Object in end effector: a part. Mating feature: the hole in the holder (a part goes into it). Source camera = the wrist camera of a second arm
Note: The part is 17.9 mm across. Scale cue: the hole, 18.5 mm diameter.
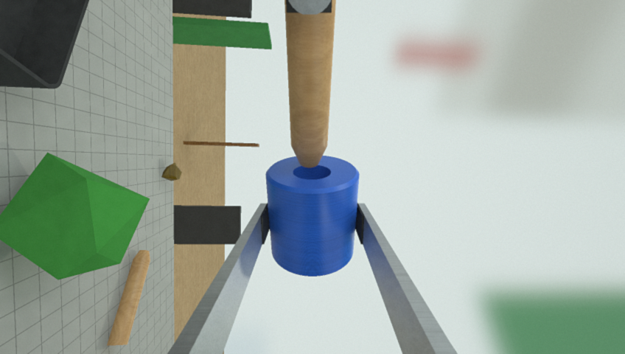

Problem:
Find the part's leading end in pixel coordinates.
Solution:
x=309, y=161
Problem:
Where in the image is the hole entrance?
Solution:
x=312, y=171
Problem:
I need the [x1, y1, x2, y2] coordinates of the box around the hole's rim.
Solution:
[292, 164, 331, 179]
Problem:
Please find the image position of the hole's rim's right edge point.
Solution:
x=331, y=171
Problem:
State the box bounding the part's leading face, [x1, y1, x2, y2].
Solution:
[299, 155, 319, 167]
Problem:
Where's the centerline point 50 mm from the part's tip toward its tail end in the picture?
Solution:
x=309, y=58
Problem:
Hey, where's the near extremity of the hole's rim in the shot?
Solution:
x=312, y=179
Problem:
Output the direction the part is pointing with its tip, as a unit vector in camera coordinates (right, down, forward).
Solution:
[-0.01, 0.77, 0.63]
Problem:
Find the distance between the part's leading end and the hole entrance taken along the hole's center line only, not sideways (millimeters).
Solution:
1.5 mm
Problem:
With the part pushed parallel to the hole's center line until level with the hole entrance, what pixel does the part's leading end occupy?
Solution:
x=309, y=164
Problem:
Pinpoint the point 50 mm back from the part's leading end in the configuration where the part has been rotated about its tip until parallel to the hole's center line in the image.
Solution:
x=308, y=54
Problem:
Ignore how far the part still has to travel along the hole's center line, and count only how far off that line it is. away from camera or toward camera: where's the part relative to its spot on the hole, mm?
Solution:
away from camera, 9.7 mm
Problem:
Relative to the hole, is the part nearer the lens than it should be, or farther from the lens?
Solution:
Farther
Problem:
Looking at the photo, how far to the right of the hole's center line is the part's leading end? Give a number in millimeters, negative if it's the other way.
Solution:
-1.4
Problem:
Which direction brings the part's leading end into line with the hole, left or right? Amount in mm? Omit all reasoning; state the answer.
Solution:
Right, 1.4 mm
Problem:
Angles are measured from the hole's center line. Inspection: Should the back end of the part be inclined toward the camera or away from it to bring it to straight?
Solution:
The back end should be inclined 15° away from the camera.
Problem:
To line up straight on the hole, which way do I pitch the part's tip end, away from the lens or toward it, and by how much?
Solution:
Toward the lens, 15°
